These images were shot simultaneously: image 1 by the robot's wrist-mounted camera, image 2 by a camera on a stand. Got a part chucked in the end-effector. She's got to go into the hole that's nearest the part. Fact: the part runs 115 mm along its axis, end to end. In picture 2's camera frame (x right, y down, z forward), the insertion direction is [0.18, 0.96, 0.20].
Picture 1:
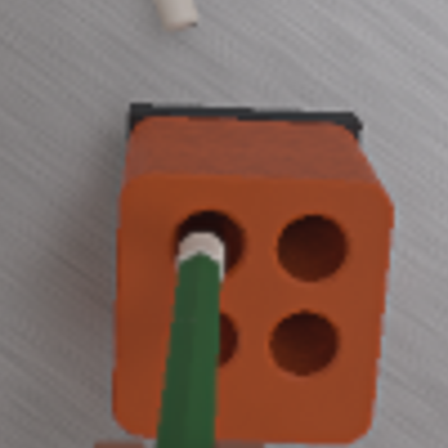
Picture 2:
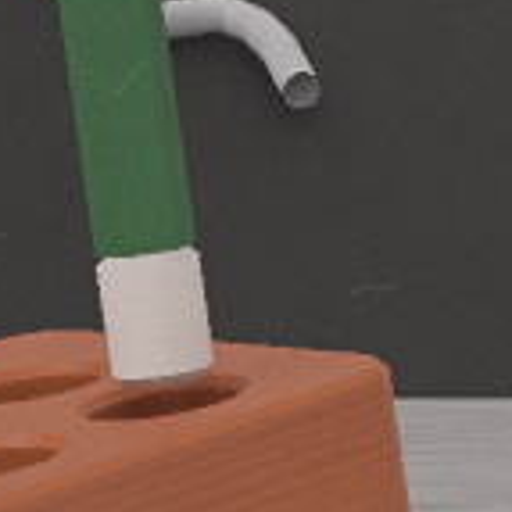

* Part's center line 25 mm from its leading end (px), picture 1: (197, 302)
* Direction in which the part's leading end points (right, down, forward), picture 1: [0.05, -0.32, 0.95]
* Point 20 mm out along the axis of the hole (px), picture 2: (123, 171)
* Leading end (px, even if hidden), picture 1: (201, 252)
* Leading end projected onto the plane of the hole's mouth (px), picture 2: (166, 392)
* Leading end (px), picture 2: (164, 379)
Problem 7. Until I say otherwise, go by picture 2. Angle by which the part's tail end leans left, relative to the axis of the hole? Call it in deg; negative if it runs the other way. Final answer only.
-1
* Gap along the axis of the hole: 1.2 mm
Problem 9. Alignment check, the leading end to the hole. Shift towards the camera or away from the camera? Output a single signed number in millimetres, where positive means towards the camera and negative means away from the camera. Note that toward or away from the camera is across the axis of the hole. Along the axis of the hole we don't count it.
1.5
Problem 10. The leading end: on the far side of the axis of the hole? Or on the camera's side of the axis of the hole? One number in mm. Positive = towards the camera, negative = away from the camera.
-1.5
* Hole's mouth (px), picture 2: (162, 397)
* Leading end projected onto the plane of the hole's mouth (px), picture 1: (201, 250)
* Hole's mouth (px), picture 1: (208, 245)
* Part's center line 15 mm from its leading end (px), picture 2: (140, 209)
